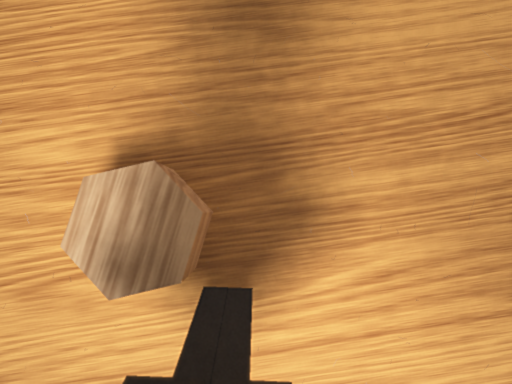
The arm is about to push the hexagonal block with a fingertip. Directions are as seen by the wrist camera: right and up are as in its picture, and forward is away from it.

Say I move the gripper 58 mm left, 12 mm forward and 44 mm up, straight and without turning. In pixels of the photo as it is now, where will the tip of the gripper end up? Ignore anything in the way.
[114, 205]

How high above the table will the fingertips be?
3 mm

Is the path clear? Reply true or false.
false
